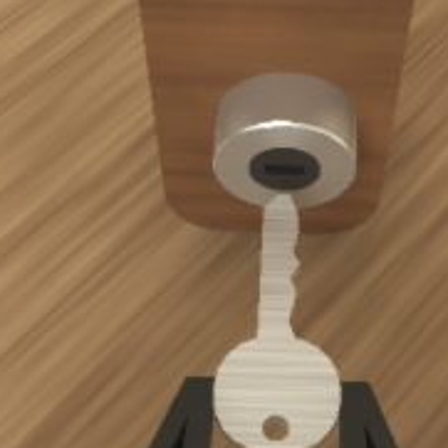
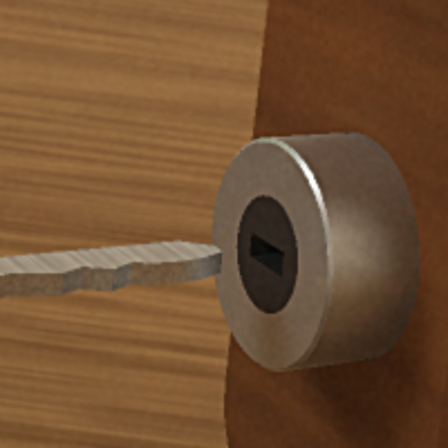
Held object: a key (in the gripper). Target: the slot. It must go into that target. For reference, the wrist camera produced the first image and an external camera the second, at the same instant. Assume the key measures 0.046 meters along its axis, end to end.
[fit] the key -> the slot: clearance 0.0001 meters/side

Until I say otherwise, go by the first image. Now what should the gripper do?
It's lined up and straight, so push it straight in.
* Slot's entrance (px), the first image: (284, 169)
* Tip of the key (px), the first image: (283, 198)
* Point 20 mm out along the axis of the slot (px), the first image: (281, 268)
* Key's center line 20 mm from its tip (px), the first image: (280, 302)
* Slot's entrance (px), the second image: (266, 254)
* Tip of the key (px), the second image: (216, 259)
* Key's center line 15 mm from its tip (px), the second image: (86, 272)
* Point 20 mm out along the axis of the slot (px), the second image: (95, 271)
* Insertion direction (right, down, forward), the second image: [0.81, 0.02, 0.59]
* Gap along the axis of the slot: 6.1 mm
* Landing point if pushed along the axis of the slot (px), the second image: (267, 254)
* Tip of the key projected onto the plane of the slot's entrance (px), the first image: (284, 169)
